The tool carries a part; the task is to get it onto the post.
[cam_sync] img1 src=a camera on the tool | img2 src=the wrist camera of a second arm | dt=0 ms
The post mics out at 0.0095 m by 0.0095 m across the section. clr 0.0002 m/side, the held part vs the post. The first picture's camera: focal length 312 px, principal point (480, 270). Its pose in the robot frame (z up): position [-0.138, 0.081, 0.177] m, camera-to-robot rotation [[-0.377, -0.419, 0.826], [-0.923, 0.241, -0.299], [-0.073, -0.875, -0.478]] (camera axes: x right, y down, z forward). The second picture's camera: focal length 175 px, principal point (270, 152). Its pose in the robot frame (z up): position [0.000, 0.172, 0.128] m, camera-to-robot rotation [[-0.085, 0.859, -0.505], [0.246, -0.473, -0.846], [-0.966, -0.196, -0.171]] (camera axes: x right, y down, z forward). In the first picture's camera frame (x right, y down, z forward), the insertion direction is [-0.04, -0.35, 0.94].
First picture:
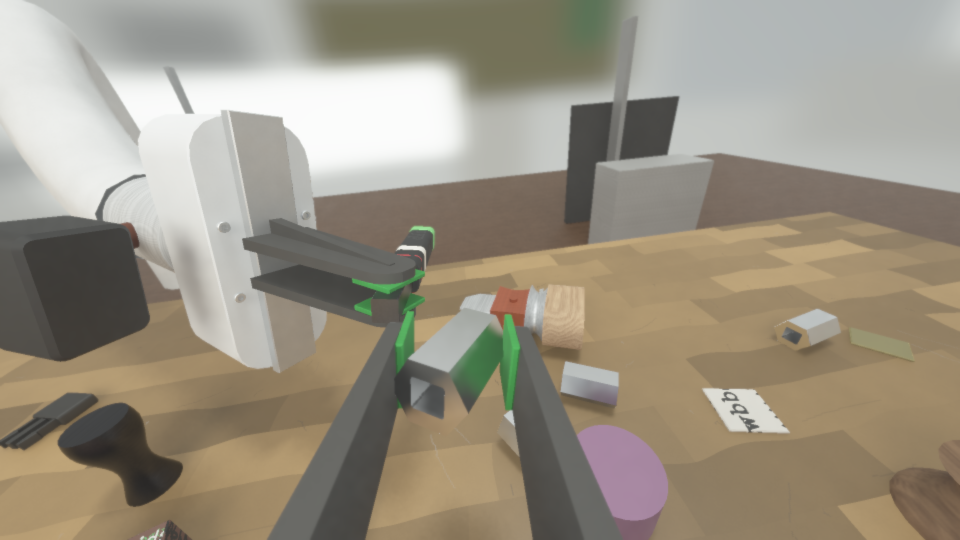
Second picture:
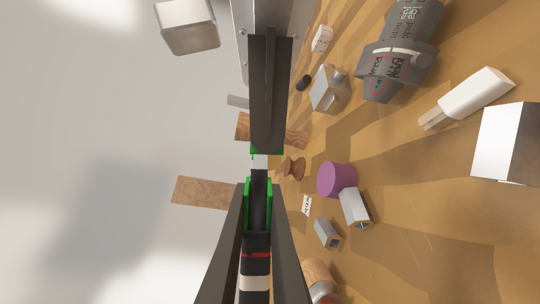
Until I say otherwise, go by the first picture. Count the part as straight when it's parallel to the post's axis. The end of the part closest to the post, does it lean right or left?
It leans right.
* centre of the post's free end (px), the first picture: (384, 311)
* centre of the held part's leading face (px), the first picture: (478, 336)
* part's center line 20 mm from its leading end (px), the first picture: (451, 369)
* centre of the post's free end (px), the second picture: (259, 169)
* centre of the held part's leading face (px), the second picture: (266, 165)
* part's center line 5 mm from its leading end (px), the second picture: (266, 159)
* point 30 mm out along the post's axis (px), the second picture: (260, 119)
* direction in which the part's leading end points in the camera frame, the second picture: [-0.04, 0.96, 0.27]
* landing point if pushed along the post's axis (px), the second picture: (266, 173)
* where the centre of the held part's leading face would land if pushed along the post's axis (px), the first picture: (477, 328)
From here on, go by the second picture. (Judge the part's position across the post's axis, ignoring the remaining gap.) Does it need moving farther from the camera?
No.
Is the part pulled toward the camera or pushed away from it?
pushed
